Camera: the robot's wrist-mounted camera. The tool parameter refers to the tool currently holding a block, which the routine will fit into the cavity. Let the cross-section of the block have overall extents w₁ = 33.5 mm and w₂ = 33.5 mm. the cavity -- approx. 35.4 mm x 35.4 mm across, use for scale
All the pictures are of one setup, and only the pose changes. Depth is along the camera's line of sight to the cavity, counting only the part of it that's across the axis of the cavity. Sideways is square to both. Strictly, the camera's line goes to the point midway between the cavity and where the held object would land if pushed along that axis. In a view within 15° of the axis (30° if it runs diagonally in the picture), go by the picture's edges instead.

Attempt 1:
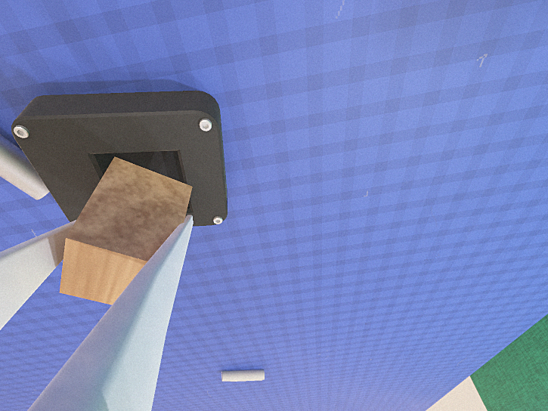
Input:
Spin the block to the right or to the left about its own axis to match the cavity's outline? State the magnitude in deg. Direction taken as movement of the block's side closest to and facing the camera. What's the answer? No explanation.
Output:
left, 27.2°

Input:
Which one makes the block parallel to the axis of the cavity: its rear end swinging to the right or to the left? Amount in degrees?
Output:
right, 5.4°

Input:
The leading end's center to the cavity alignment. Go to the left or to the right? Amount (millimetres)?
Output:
left, 1.4 mm

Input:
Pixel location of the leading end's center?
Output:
(146, 199)

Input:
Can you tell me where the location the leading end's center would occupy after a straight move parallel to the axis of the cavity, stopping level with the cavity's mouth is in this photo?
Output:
(148, 190)

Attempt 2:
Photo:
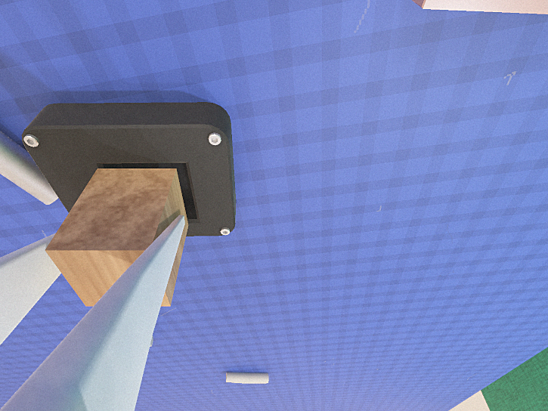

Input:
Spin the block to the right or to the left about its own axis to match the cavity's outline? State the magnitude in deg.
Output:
0.0°

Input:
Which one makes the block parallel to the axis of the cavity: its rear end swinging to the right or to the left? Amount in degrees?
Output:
right, 2.7°

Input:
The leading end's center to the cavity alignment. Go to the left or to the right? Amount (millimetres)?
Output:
right, 2.5 mm

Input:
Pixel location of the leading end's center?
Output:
(146, 199)

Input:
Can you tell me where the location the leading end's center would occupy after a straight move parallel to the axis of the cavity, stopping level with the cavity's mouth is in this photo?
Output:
(147, 196)

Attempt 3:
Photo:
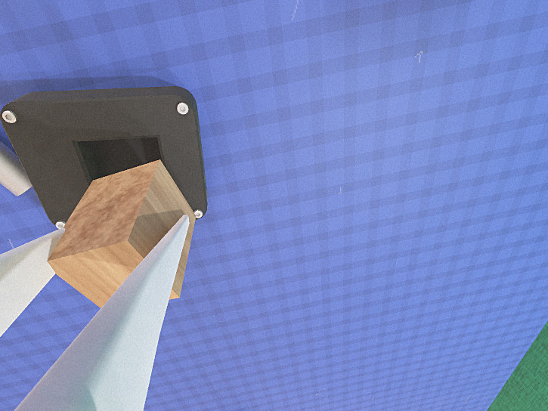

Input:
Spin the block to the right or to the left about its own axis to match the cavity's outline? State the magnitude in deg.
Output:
right, 18.4°

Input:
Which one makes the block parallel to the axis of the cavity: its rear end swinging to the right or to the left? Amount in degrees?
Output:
right, 2.8°

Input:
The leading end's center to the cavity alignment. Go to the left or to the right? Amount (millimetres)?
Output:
left, 11.9 mm

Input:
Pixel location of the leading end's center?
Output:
(147, 199)

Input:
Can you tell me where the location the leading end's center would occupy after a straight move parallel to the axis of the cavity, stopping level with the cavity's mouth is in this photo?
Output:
(151, 183)

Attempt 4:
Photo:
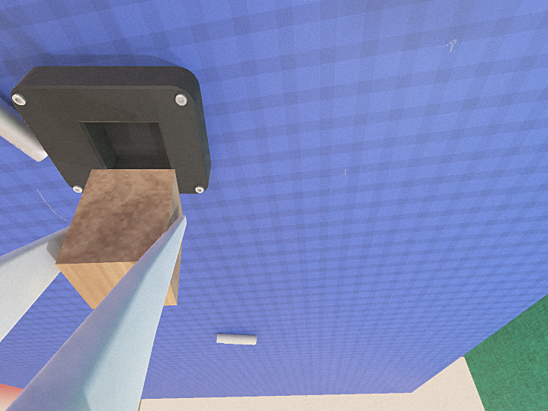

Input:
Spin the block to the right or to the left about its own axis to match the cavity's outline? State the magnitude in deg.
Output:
left, 3.6°

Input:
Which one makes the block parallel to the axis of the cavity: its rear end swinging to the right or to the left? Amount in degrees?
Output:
left, 3.3°

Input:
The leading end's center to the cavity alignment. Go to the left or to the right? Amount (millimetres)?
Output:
left, 10.9 mm

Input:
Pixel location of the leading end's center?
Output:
(142, 197)

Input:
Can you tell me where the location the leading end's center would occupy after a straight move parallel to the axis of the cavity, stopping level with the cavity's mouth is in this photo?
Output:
(155, 154)

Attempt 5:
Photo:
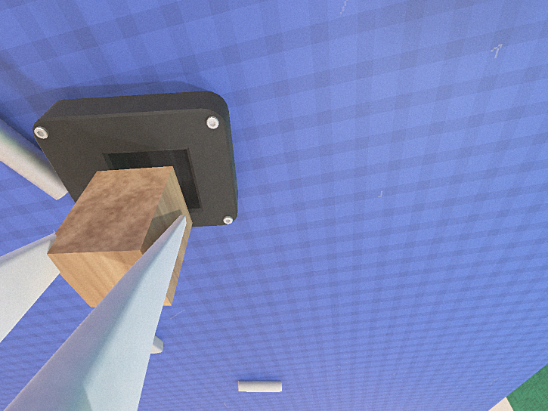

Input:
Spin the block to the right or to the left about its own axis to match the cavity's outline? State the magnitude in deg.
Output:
right, 3.0°

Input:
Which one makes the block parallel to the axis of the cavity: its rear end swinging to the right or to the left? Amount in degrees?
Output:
right, 3.1°

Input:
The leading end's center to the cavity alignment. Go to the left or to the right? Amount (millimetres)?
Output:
right, 2.0 mm

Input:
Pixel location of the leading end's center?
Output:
(148, 198)

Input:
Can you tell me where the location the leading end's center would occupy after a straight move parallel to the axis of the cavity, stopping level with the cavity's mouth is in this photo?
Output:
(152, 185)

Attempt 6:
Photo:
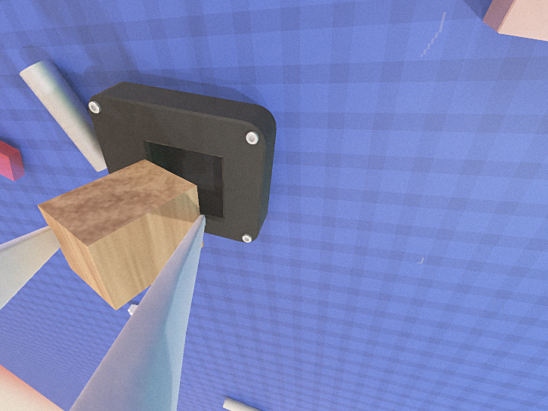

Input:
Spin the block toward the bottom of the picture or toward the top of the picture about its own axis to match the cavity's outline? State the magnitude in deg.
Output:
down, 2.9°

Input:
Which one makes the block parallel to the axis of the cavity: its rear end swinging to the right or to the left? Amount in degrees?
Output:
right, 18.5°

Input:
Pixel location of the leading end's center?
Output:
(174, 203)

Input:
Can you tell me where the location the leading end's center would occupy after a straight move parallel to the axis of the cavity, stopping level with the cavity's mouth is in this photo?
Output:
(185, 189)

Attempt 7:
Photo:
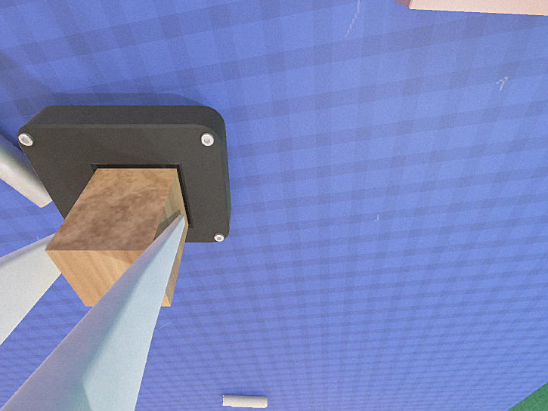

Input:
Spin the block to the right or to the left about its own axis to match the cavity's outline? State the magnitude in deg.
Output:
0.0°

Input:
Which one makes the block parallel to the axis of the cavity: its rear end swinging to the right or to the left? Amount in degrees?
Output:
0.0°

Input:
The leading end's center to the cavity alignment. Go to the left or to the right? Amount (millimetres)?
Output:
0.0 mm

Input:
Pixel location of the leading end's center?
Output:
(146, 199)

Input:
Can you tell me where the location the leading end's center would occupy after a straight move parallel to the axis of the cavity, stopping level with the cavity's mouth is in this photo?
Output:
(146, 198)

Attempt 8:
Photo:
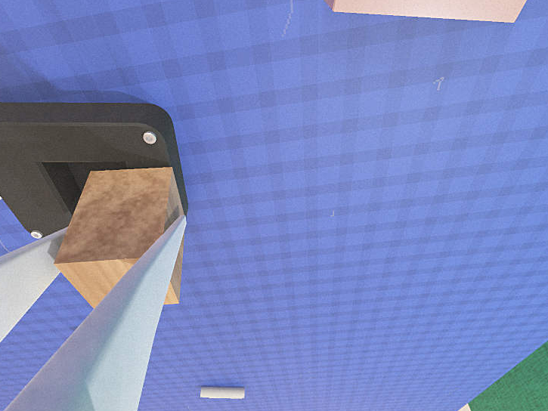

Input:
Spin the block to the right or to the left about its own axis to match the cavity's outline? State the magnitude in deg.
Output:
right, 0.9°

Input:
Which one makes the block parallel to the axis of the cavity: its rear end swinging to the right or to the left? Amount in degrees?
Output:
left, 5.2°

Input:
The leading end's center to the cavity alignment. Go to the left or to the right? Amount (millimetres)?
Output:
left, 18.0 mm

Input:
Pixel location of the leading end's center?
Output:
(142, 197)

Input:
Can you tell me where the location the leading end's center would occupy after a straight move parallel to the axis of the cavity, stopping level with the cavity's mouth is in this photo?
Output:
(143, 194)
